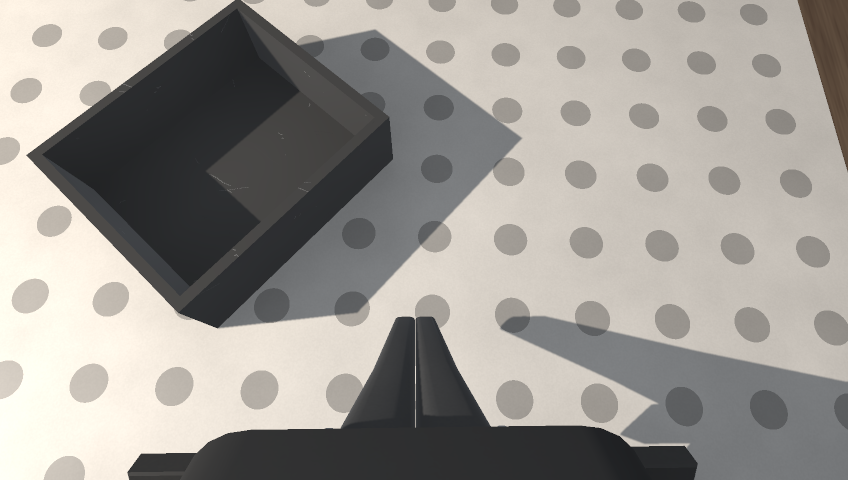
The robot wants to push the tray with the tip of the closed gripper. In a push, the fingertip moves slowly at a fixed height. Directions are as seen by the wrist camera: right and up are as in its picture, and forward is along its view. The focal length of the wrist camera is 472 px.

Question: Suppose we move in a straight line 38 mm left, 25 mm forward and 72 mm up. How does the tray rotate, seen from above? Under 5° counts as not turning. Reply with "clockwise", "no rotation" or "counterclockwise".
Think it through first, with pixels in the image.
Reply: The push goes from (415, 322) to (321, 131).
In the image, it goes mostly up.
The center of mass is at (232, 163). Projected to the push's height, it's at (221, 148).
The push's line passes right of the center of mass.
Pushing up, right of the center of mass, turns it counterclockwise.
Answer: counterclockwise
